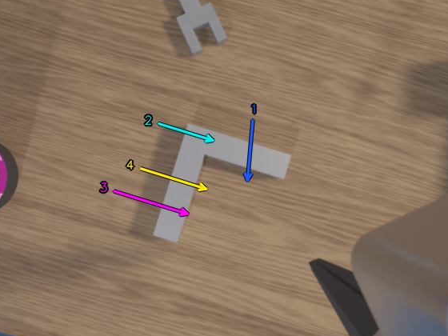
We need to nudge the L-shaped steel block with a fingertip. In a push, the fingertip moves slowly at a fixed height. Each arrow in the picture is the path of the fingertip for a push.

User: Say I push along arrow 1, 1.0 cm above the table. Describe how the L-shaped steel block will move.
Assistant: It slides, and turns clockwise by about 25° (seen from above).
